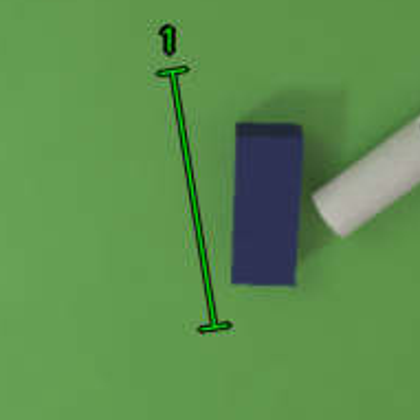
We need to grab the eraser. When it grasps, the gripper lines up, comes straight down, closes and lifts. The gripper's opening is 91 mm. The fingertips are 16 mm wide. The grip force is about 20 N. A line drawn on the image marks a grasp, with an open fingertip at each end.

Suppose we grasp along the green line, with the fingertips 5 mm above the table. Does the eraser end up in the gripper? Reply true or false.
false
